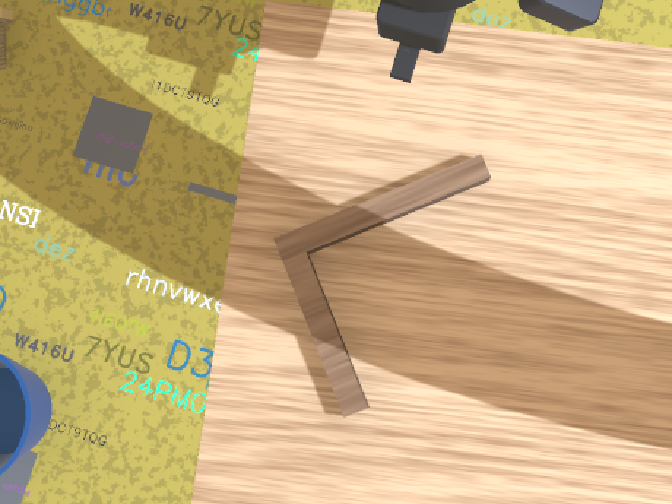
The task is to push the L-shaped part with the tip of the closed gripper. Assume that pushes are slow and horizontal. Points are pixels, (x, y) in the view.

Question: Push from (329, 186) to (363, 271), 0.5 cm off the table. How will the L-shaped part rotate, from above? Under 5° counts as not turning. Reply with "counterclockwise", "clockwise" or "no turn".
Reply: no turn

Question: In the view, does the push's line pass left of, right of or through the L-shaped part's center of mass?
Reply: Through it

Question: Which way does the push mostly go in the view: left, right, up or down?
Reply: down
